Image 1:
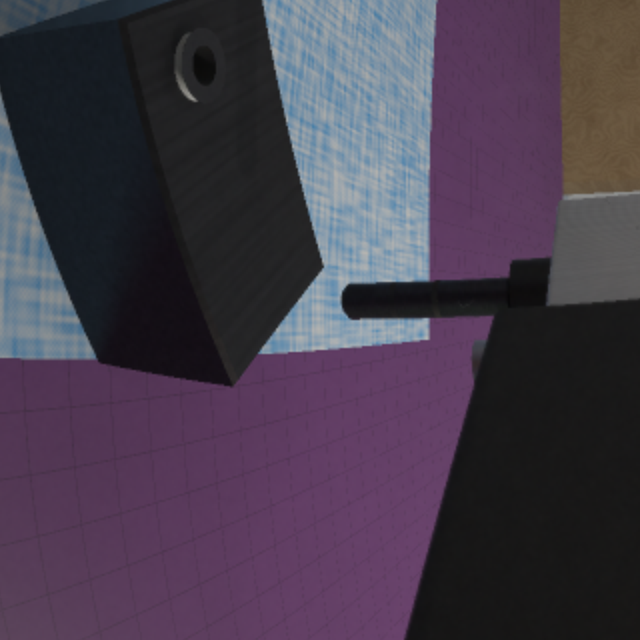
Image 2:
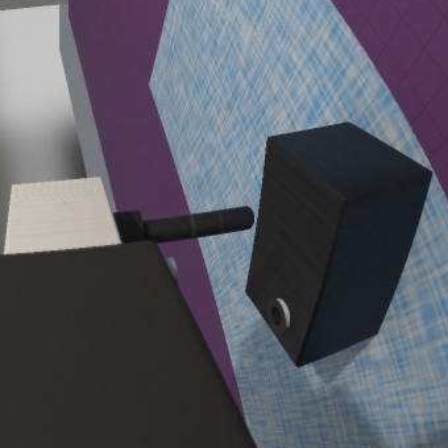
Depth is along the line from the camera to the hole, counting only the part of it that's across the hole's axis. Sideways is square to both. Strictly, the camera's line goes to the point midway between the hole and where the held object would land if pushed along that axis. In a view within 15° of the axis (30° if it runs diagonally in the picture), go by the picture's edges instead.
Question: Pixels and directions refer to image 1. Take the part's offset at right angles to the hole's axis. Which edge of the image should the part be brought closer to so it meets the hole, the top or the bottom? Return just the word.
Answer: top

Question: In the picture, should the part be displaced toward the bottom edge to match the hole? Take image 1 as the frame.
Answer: No

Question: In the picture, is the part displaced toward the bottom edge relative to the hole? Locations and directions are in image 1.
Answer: Yes

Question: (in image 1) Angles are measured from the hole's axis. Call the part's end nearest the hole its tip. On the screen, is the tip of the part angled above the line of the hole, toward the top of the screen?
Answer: No

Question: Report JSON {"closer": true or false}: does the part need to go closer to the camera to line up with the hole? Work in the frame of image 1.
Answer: {"closer": true}

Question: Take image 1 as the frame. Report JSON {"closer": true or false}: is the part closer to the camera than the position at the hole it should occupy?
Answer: {"closer": false}

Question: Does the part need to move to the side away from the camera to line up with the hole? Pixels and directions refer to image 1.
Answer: No

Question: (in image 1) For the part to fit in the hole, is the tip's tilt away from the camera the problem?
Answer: No

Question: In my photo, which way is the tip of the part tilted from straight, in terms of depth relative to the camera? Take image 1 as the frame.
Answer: Toward the camera

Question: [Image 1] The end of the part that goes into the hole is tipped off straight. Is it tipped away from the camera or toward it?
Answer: toward
